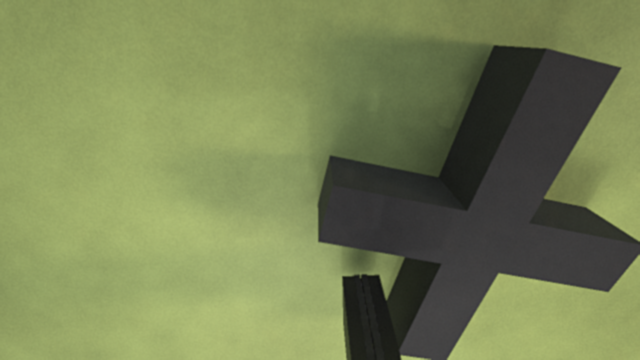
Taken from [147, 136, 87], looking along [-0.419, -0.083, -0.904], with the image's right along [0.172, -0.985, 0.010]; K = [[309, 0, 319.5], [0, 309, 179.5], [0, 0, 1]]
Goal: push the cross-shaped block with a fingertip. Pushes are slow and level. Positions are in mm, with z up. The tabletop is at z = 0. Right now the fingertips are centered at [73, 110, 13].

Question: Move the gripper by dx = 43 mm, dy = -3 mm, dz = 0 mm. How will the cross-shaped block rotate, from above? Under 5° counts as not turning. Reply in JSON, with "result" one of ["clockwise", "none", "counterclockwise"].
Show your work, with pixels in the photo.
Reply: The push goes from [360, 298] to [408, 181].
In the photo, it goes mostly up.
The center of mass is at [466, 222]. Projected to the push's height, it's at [471, 228].
The push's line passes left of the center of mass.
Pushing up, left of the center of mass, turns it clockwise.
Answer: {"result": "clockwise"}
